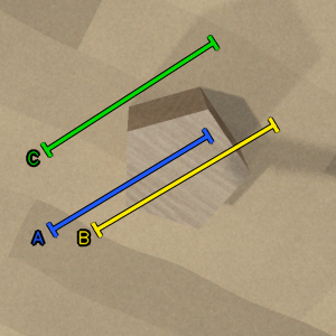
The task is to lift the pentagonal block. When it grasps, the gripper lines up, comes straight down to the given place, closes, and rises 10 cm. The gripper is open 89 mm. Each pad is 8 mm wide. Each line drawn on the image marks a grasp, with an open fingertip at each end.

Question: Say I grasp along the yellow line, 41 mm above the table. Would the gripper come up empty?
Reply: Yes
